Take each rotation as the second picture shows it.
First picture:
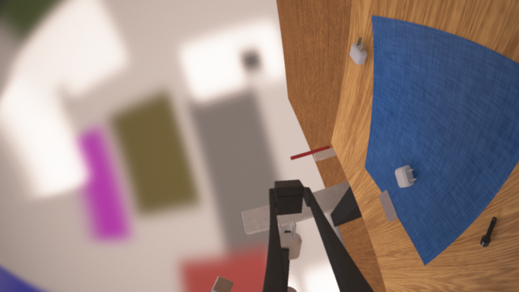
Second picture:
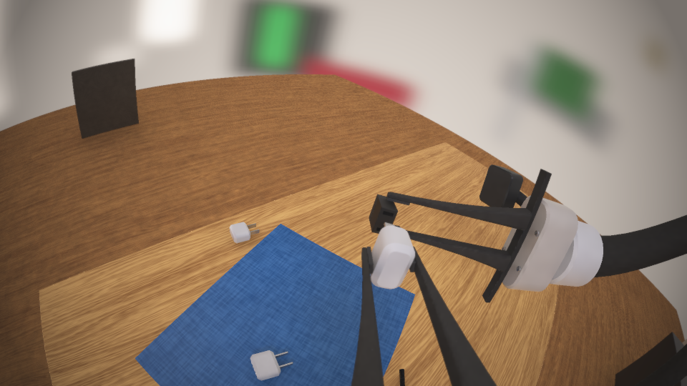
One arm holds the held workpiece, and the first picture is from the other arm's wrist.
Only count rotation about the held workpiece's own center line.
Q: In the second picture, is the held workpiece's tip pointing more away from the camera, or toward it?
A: Away
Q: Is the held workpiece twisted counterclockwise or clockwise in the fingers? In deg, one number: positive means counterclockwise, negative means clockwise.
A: -17
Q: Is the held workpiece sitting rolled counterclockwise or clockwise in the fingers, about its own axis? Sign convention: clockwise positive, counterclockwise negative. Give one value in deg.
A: 17
